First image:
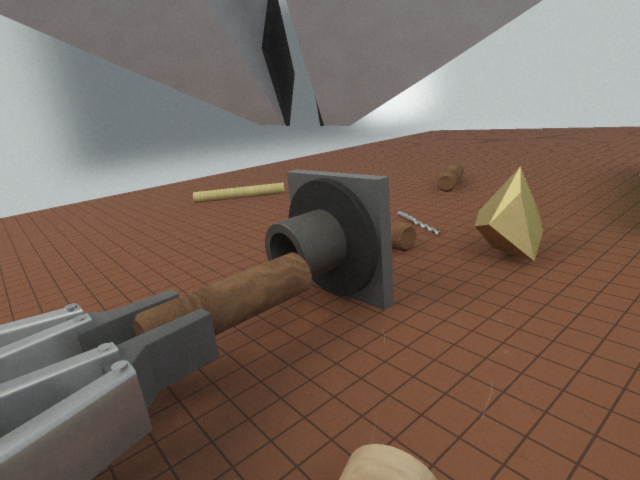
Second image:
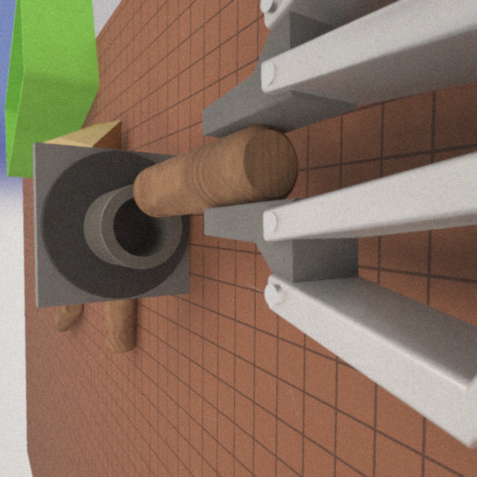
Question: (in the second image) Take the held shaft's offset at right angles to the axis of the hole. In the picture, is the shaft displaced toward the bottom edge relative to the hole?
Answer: No
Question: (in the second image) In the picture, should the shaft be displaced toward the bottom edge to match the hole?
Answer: Yes
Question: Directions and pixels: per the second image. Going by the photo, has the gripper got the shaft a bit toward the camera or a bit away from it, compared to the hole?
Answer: A bit away from the camera, 7.5 mm.
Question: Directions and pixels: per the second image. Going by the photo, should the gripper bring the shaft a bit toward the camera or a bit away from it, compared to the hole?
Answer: A bit toward the camera, 7.5 mm.
